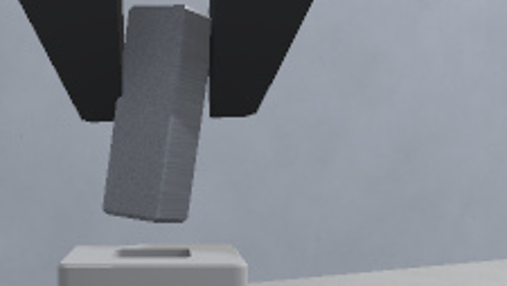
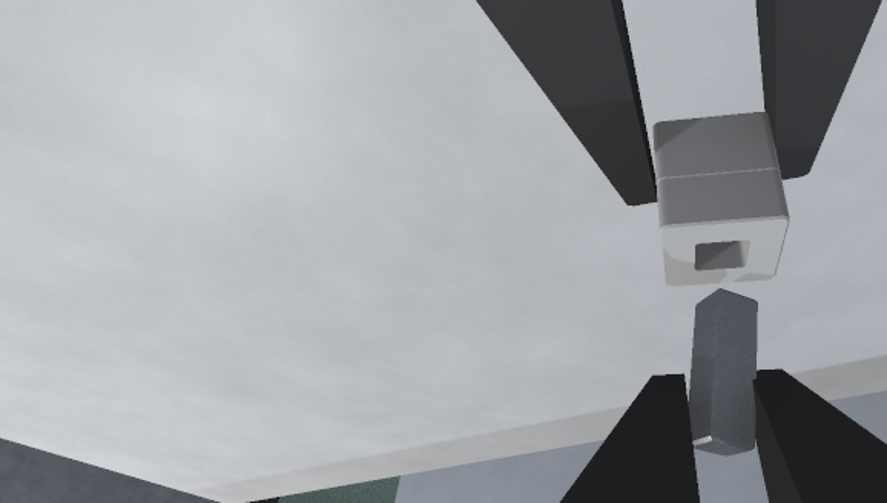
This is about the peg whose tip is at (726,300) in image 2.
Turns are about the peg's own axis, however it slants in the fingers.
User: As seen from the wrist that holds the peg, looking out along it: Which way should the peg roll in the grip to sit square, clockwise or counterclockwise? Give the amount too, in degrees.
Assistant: counterclockwise, 29.2°
